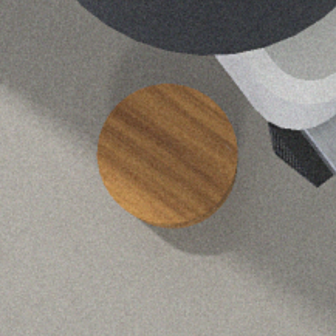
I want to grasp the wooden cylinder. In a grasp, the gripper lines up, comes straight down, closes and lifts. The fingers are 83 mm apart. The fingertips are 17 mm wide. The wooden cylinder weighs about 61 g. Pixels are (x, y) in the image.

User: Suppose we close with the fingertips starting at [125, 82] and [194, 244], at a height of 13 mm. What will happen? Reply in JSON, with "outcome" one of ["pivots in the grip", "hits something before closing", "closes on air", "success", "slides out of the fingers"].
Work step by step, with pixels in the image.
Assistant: Way in: clear.
The fingers overlap it by 19 mm from their tips.
Width at the pads: 62 mm
Once gripped, the pads press on it head-on.
Weight: about 61 g
Center of mass: [170, 159], 5 mm horizontally from the middle of where it's gripped
The pads can hold that.
Answer: {"outcome": "success"}
